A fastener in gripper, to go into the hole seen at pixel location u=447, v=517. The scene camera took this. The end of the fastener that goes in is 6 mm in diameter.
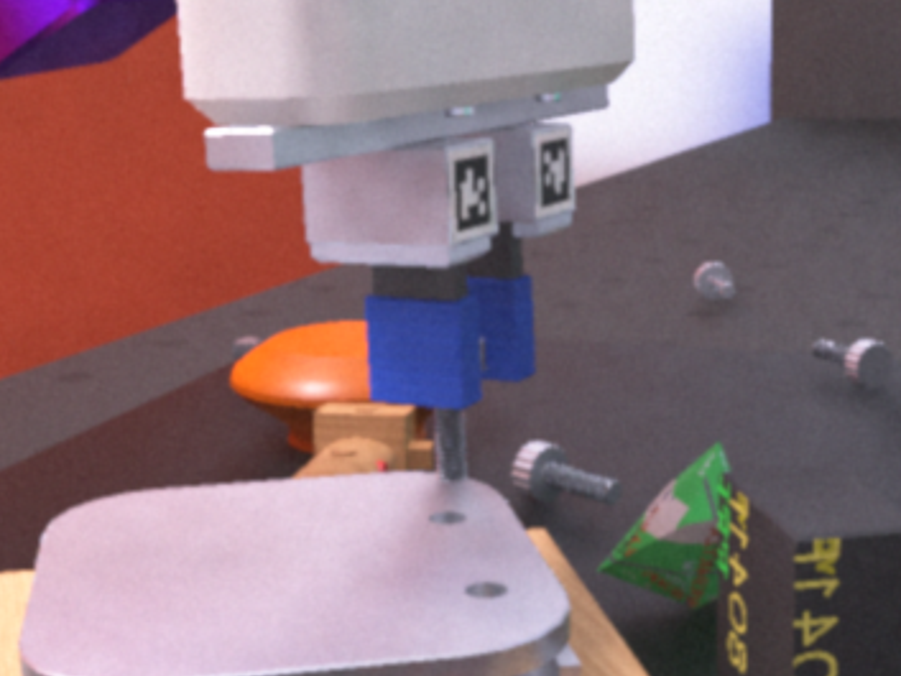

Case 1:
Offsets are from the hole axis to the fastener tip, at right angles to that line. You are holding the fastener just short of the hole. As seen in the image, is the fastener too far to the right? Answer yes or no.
Yes

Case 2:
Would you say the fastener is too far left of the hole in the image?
No

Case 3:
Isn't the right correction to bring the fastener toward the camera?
Yes

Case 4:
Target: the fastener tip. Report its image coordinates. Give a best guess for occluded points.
[452, 477]

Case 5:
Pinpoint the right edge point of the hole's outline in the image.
[466, 517]

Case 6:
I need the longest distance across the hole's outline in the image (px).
38 px

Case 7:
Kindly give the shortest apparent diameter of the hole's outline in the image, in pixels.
13 px

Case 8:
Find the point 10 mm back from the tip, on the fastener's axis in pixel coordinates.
[449, 427]

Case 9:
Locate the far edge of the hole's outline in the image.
[447, 511]

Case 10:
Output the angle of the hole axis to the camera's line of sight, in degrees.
71.1°

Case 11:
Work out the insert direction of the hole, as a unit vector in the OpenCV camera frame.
[0.02, 0.98, 0.20]

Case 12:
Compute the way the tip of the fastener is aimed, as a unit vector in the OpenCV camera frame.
[0.04, 0.98, 0.20]

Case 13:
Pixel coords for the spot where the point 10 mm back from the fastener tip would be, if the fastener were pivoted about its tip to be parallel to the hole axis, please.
[450, 427]

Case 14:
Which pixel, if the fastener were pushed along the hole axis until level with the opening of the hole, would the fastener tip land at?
[452, 479]
